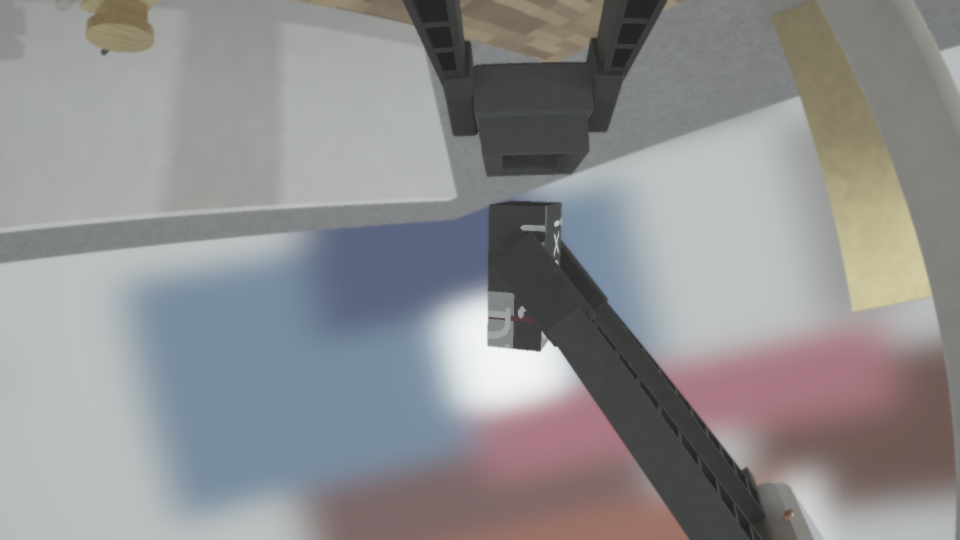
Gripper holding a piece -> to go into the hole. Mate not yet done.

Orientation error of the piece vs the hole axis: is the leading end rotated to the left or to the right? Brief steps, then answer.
Leading end at (527, 203)
30 mm back along its center line: (525, 302)
If it were straight, that would be at (531, 305)
The difference has a component of 6.0 px to the left
At about 3.35 px/mm, that's 6.0 / 3.35 = 1.8 mm
Its back end leans asin(1.8 / 30) = 3° that way, so its leading end points to the right
Answer: right

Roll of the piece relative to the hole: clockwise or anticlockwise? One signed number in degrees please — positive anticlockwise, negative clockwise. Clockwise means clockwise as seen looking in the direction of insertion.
16

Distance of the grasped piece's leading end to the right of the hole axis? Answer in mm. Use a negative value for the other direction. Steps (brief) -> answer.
Leading end at (527, 203), hole at (532, 165)
Gap along the axis ≈ 10.3 mm
Pushed straight in, it lands at (526, 168)
Its miss has a component of 6.2 px to the left
Scale that way ≈ 3.44 px/mm
Offset = 6.2 / 3.44 = 1.8 mm
Answer: -1.8

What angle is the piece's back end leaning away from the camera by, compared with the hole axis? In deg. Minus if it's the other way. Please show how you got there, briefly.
If it were straight, the piece would be seen about 84° from end-on
It's seen about 93° from end-on
Its back end leans 93 - 84 = 9° further from the camera, so its leading end points nearer to the camera
Answer: 9

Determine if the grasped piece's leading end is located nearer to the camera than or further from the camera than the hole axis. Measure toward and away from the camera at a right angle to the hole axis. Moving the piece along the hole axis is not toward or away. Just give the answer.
further

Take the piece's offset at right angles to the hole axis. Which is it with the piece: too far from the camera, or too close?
Too far from the camera, 5.4 mm.

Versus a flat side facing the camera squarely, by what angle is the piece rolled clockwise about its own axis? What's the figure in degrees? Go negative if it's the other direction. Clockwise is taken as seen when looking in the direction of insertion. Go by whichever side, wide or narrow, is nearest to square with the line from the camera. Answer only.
-13

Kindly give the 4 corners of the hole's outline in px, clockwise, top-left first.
(502, 156), (567, 155), (557, 172), (502, 173)

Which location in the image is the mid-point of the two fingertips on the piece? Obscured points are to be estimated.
(526, 246)

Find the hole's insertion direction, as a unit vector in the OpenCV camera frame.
[-0.03, -1.00, -0.01]

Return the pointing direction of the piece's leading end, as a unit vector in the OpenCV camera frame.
[0.01, -0.99, -0.17]

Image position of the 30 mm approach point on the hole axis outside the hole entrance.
(536, 270)

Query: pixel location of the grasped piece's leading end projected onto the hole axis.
(533, 200)

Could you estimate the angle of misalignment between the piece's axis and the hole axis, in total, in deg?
9
